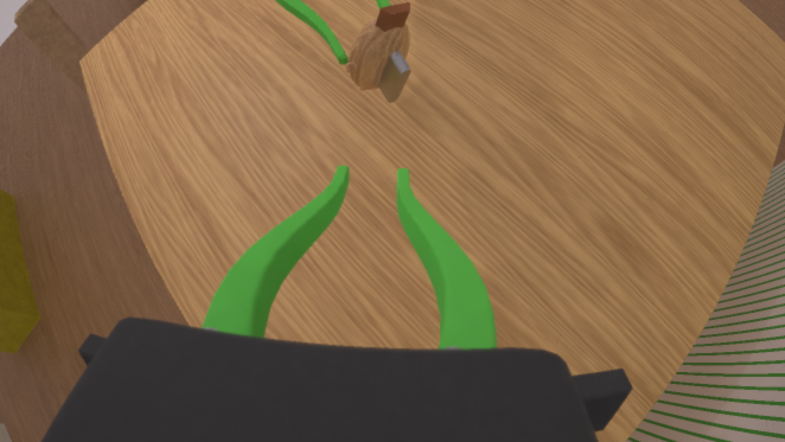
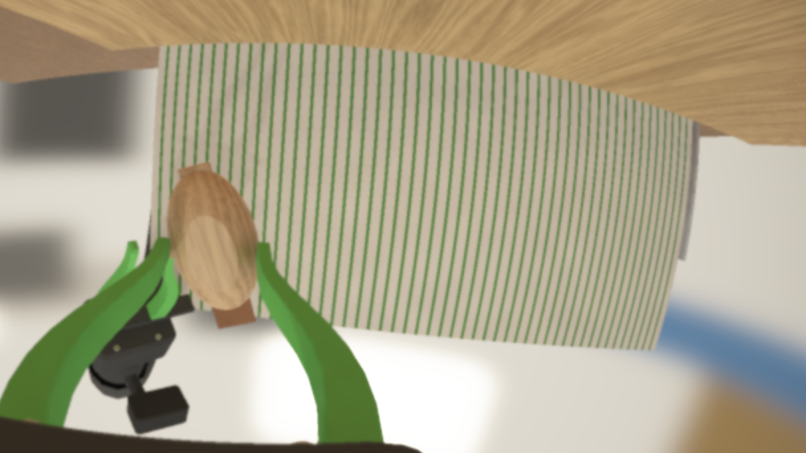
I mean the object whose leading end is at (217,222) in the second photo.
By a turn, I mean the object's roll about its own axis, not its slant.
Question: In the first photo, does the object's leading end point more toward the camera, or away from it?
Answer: toward
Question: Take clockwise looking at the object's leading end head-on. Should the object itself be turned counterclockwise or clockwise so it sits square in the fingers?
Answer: counterclockwise
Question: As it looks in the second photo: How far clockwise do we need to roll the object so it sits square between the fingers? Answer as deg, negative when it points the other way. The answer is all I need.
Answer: 16
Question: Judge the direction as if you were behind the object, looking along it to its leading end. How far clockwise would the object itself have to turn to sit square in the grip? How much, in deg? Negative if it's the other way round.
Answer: 16
